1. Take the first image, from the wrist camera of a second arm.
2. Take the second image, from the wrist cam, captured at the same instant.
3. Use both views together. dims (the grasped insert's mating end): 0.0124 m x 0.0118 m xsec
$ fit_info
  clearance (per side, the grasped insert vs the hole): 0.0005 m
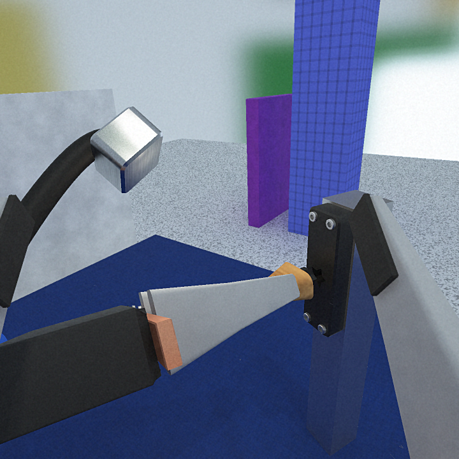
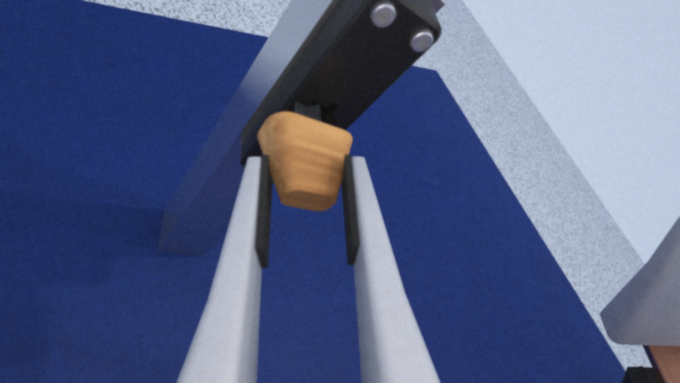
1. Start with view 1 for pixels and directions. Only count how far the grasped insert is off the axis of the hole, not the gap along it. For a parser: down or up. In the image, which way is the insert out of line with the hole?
up
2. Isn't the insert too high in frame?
Yes
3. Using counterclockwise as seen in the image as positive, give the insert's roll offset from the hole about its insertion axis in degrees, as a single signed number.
4
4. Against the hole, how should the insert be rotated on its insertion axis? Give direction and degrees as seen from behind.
Clockwise 4°
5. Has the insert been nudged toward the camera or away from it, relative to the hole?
Away from it
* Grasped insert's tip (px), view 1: [310, 274]
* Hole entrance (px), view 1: [317, 276]
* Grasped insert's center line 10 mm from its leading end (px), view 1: [297, 279]
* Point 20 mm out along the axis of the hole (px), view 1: [292, 286]
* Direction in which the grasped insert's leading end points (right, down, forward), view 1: [0.87, -0.27, 0.41]
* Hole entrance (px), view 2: [319, 115]
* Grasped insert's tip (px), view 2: [304, 113]
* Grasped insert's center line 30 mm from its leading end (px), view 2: [308, 195]
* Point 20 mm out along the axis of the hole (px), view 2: [325, 164]
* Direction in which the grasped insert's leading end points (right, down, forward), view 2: [-0.08, -0.87, 0.48]
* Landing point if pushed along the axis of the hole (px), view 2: [304, 110]
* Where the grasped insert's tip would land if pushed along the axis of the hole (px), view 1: [311, 274]
